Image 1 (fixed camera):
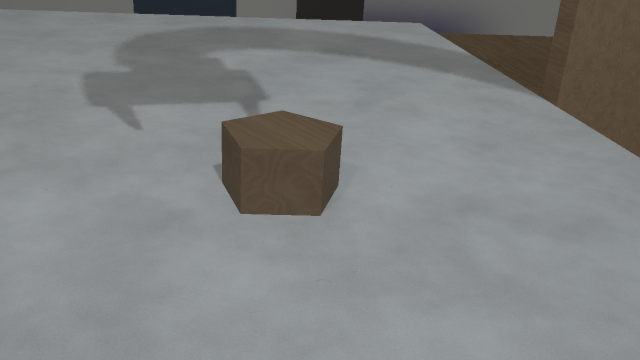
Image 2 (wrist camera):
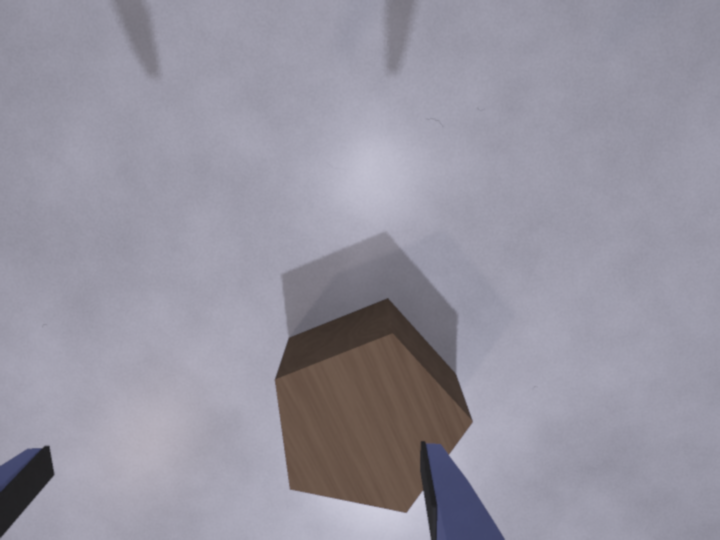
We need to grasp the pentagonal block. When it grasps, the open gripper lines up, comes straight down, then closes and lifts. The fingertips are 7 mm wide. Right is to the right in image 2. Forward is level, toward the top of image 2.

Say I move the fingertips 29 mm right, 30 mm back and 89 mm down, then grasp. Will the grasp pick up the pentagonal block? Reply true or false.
true
